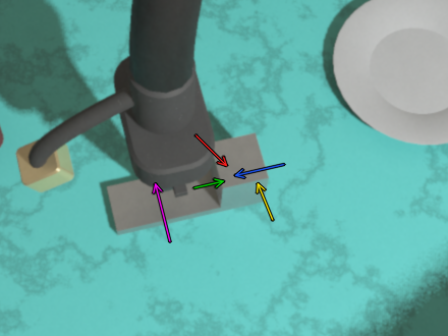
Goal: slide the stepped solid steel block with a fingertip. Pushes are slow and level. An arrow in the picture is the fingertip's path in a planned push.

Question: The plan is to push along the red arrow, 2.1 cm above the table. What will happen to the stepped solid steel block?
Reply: It slides, and turns clockwise by about 15° (seen from above).
